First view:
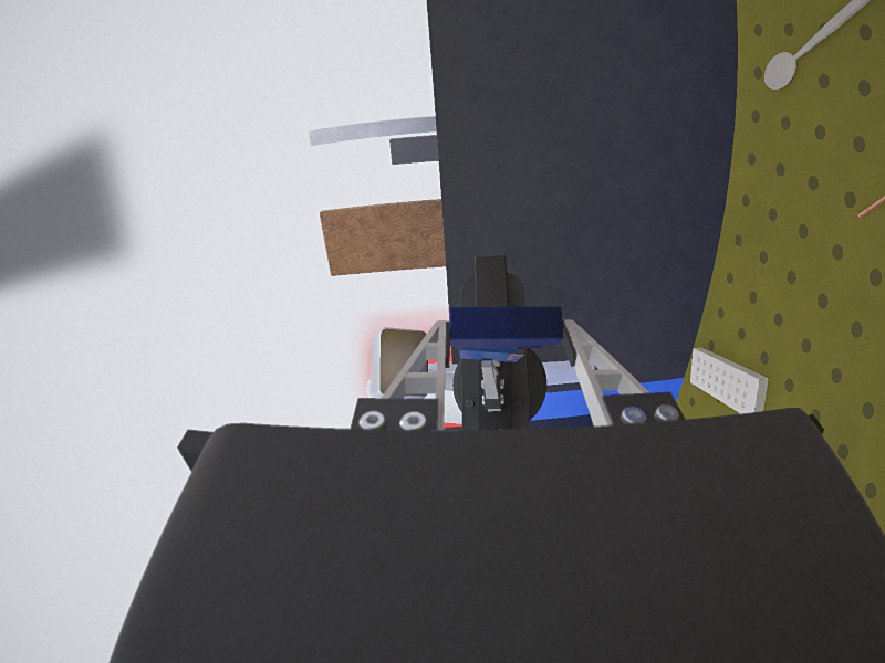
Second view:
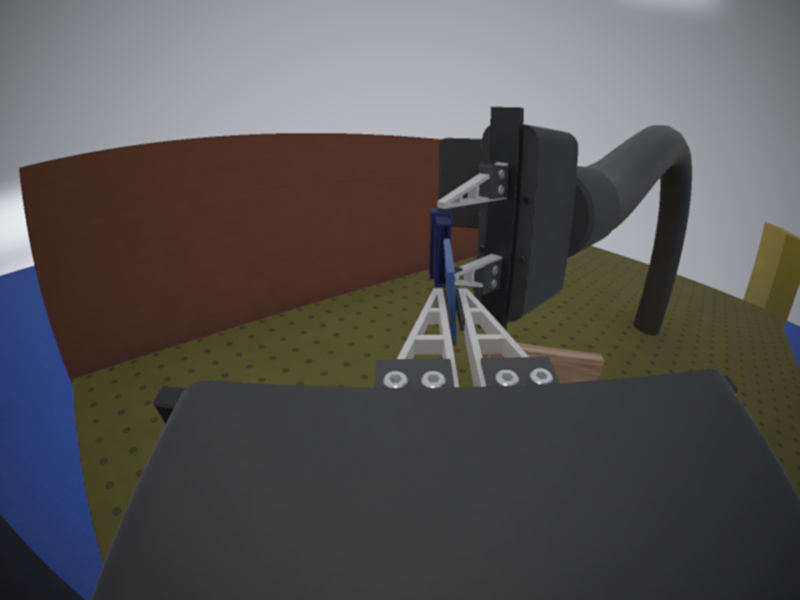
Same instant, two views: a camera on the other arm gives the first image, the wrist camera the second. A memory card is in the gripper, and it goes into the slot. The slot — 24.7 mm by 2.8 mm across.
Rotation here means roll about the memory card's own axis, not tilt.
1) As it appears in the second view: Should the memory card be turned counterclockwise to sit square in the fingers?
no

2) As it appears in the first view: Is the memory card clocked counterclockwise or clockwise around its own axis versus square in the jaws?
clockwise
